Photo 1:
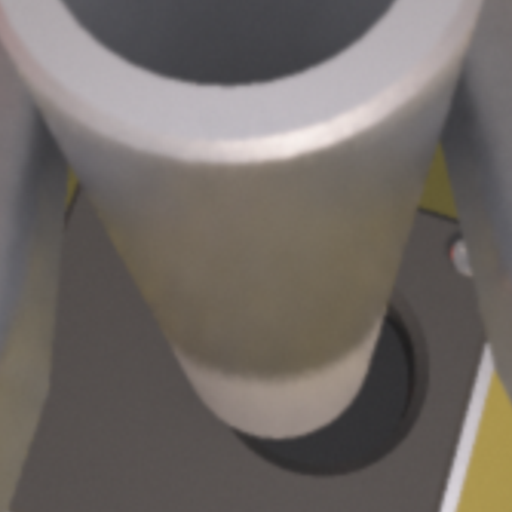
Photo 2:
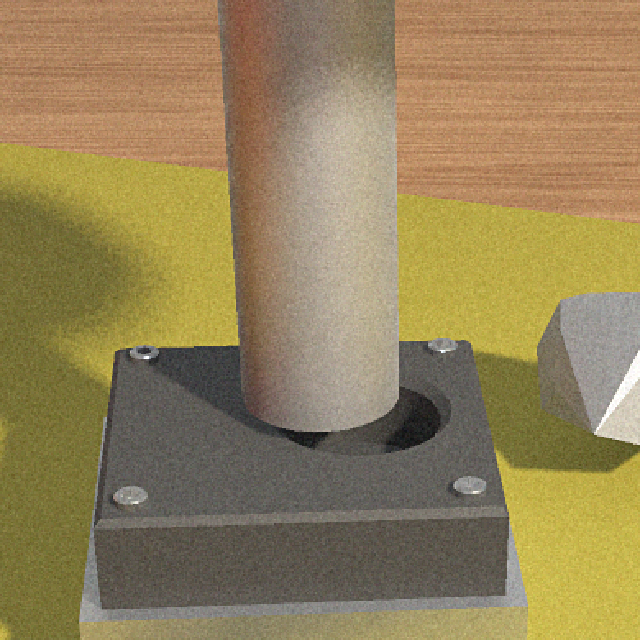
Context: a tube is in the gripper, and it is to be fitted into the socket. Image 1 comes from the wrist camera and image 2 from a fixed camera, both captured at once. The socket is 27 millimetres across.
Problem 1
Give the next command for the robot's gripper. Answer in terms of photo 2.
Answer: Shift the tube 6.4 mm right. Then slide it straight in.
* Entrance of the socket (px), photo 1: (318, 361)
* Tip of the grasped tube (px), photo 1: (275, 340)
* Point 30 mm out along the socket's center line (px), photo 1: (324, 323)
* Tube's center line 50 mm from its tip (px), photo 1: (266, 259)
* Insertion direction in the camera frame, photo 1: [0.09, 0.38, 0.92]
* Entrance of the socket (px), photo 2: (359, 409)
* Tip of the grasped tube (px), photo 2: (320, 393)
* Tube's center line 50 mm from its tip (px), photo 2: (310, 96)
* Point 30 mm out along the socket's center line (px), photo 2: (358, 240)
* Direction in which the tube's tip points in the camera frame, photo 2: [0.00, 0.82, 0.57]
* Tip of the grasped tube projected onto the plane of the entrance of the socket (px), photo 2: (321, 409)
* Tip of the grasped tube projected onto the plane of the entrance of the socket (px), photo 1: (275, 344)
